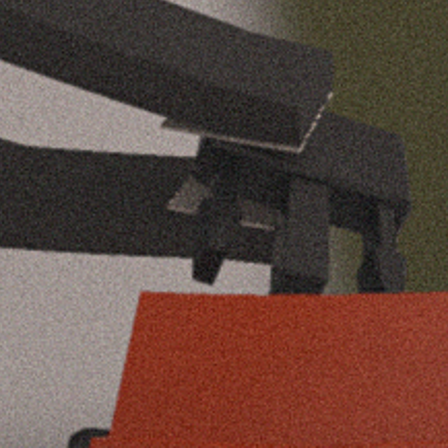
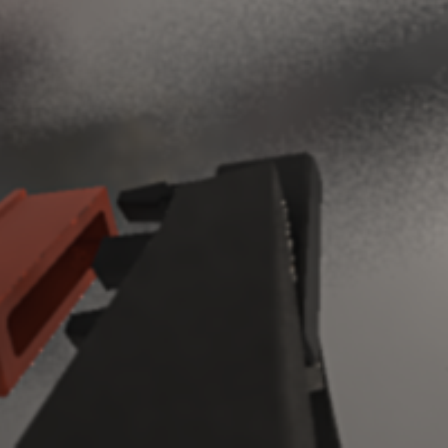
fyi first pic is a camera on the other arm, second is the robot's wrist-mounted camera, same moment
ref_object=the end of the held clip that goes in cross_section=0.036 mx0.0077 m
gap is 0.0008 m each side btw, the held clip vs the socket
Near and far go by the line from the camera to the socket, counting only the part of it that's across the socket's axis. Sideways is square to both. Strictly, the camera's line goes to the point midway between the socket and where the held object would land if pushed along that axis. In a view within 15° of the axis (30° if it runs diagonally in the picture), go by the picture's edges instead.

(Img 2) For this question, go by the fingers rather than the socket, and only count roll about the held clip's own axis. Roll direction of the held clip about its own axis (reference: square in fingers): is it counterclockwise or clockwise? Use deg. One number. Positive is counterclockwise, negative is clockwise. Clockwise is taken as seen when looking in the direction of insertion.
21
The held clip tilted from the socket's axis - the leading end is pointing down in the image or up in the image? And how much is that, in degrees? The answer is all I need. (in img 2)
1° down
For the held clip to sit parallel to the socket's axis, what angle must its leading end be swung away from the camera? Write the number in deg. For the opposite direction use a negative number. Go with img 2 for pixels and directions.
1
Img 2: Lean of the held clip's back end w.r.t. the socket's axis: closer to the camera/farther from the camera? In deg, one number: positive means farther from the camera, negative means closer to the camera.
1
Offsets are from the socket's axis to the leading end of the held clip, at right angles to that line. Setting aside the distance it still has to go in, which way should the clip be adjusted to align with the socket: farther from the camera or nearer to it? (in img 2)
Farther
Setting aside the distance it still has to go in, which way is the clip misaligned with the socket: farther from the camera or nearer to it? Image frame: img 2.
Nearer
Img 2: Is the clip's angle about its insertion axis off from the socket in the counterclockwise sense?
Yes.
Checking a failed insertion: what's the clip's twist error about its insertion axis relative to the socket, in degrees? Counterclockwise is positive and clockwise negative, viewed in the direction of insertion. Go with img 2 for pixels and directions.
21°
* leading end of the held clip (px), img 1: (298, 293)
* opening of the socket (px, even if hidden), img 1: (302, 333)
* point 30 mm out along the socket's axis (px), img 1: (302, 210)
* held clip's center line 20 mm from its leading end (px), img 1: (301, 215)
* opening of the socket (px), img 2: (65, 273)
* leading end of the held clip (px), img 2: (102, 263)
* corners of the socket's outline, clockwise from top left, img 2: (103, 206), (112, 240), (16, 362), (4, 318)
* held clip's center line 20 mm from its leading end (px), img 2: (182, 255)
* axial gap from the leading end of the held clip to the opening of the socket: 11.3 mm
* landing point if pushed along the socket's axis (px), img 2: (61, 266)
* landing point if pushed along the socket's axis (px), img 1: (297, 344)
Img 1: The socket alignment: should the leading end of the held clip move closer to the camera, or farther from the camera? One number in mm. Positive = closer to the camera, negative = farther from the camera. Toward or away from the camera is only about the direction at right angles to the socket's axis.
2.2
